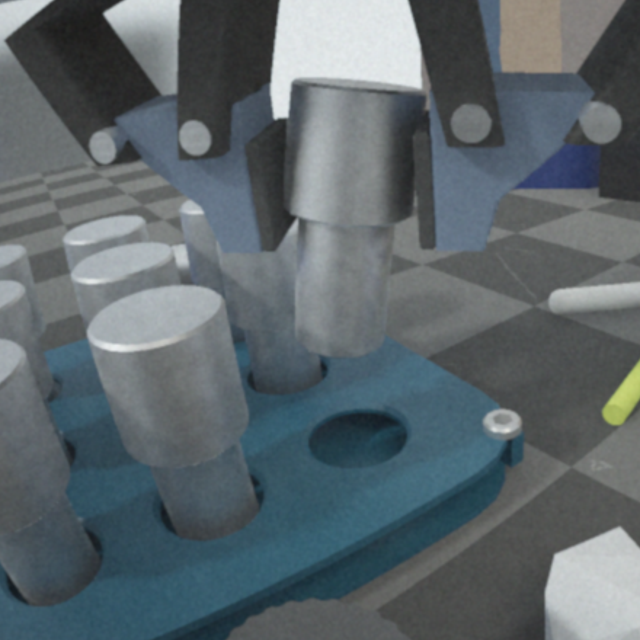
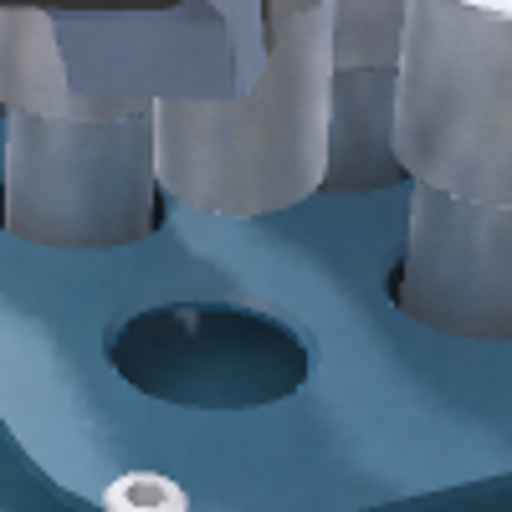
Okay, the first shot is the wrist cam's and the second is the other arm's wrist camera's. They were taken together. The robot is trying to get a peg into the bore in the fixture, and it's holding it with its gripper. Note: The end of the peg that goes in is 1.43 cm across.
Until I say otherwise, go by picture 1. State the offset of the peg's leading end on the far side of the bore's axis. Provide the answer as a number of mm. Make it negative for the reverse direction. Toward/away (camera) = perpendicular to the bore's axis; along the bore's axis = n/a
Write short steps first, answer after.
Picture 1: bottom at (339, 339), bore at (356, 432)
Picture 2: bottom at (238, 169), bore at (209, 346)
Let g be the gap along the axis, d the offset away from picture 1's camera, and s the offset to the right in picture 1
s ≈ -0.8 mm
In picture 1 it looks 15.1 mm out along the axis: 0.8 g + 0.6 d = 15.1
In picture 2 it looks 1.5 mm across the axis (right is positive): 1.0 d + 0.03 s = 1.5
Solving: g = 17.7 mm, d = 1.5 mm
=> +1.5
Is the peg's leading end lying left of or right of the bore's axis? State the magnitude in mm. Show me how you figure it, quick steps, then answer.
Bottom at (339, 339), bore at (356, 432)
Gap along the axis ≈ 17.6 mm
Pushed straight in, it lands at (351, 428)
Its miss has a component of 4.5 px left
Scale that way ≈ 5.76 px/mm
Offset = 4.5 / 5.76 = 0.8 mm
=> 0.8 mm left
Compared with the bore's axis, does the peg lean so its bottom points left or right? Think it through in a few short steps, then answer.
Bottom at (339, 339)
30 mm back along its center line: (352, 151)
If it were straight, that would be at (320, 150)
The difference has a component of 31.5 px right
At about 7.03 px/mm, that's 31.5 / 7.03 = 4.5 mm
Its upper end leans asin(4.5 / 30) = 9° that way, so its bottom points left
=> left
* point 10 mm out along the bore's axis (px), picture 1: (350, 384)
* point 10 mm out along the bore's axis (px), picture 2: (215, 250)
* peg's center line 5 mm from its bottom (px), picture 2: (240, 122)
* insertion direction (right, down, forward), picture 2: [0.05, 0.86, 0.51]
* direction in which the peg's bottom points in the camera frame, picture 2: [0.12, 0.77, 0.62]
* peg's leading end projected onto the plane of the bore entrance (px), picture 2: (227, 342)
